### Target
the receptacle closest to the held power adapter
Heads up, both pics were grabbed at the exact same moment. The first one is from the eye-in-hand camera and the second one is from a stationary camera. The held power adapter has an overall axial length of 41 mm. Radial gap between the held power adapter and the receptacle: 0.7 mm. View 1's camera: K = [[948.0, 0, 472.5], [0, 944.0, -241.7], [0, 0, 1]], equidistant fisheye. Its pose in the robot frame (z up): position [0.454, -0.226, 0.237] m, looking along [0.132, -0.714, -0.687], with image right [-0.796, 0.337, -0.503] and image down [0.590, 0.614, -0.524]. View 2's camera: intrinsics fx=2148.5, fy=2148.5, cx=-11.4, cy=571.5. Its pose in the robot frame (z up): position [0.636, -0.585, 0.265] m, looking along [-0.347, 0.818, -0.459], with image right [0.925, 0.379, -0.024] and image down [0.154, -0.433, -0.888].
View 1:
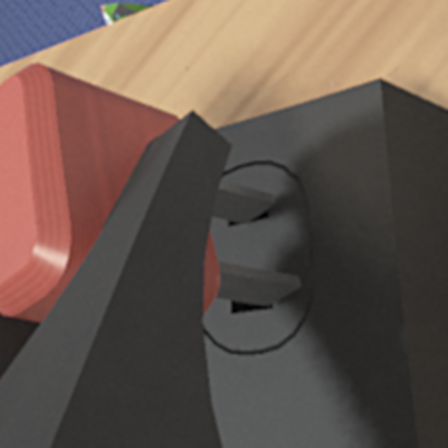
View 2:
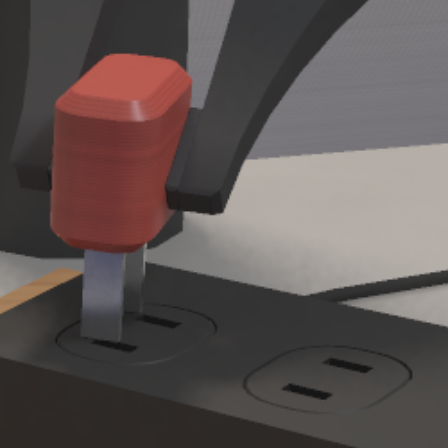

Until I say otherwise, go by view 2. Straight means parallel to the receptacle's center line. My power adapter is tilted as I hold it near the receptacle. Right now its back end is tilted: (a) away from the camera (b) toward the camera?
b
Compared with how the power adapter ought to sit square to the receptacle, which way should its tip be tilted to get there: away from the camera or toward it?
Toward it
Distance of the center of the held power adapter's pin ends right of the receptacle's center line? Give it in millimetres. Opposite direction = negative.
-4.0
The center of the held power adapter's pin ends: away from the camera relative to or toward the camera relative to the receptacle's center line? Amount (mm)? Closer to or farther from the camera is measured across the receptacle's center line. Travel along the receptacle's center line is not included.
Away, 2.4 mm
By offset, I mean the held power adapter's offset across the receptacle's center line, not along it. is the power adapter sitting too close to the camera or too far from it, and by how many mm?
too far from the camera, 2.4 mm
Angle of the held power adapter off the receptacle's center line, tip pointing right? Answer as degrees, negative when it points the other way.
-3
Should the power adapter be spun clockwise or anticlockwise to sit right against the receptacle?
clockwise
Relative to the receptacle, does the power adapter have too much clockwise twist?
No.
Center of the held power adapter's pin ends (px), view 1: x=272, y=249
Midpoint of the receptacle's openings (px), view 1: x=249, y=256
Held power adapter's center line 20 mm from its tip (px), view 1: x=153, y=222
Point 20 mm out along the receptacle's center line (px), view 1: x=137, y=229
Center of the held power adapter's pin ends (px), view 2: x=111, y=325
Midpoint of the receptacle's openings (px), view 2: x=136, y=333
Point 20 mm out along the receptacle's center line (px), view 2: x=137, y=213
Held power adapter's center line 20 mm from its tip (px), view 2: x=118, y=208
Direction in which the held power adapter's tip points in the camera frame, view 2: [-0.02, 0.87, 0.50]
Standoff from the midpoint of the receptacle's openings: 0.5 mm
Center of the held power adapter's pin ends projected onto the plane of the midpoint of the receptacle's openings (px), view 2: x=111, y=327
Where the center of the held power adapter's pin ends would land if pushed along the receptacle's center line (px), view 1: x=275, y=250
